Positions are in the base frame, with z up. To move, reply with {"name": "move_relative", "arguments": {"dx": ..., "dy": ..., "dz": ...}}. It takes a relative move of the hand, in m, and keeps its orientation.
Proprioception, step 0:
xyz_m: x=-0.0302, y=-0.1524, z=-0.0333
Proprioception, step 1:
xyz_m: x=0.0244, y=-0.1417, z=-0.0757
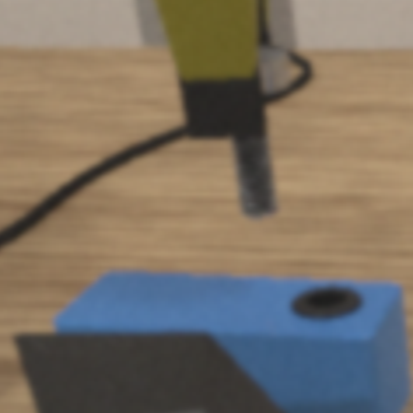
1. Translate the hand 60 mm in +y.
{"name": "move_relative", "arguments": {"dx": 0.0000, "dy": 0.0600, "dz": 0.0000}}
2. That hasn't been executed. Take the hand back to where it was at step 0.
{"name": "move_relative", "arguments": {"dx": -0.0546, "dy": -0.0107, "dz": 0.0424}}
